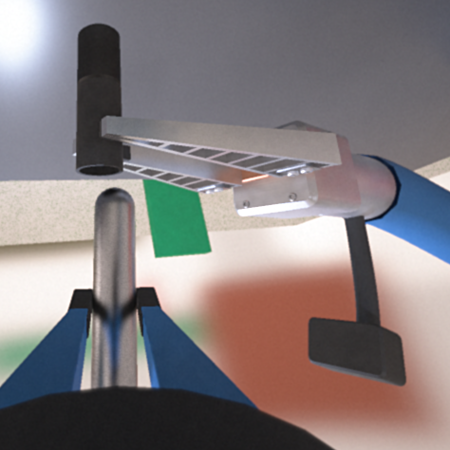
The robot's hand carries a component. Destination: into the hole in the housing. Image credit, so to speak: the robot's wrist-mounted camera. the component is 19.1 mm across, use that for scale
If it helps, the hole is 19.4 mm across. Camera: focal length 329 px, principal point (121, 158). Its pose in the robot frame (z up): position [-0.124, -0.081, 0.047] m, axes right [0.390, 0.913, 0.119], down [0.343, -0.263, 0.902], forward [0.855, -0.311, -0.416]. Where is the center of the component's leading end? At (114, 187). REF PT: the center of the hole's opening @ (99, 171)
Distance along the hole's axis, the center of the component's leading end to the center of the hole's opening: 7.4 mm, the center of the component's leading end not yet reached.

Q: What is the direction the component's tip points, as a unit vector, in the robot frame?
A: [-0.09, 0.17, -0.98]
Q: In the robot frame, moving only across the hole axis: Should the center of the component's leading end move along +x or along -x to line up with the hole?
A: -x
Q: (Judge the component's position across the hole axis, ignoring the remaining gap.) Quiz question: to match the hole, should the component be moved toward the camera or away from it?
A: Toward it
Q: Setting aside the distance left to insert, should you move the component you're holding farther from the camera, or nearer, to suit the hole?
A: Nearer
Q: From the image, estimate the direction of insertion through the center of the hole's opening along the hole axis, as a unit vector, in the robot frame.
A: [-0.10, 0.15, -0.98]
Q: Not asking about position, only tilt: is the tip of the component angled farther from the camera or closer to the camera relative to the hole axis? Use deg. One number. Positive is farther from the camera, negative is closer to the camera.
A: 0
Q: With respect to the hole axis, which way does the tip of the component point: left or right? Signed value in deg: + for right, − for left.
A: +1
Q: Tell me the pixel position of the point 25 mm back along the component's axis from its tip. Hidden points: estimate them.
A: (114, 242)
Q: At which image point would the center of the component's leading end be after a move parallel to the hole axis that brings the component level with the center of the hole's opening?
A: (114, 172)
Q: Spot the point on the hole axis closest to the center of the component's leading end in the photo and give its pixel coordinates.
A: (99, 186)
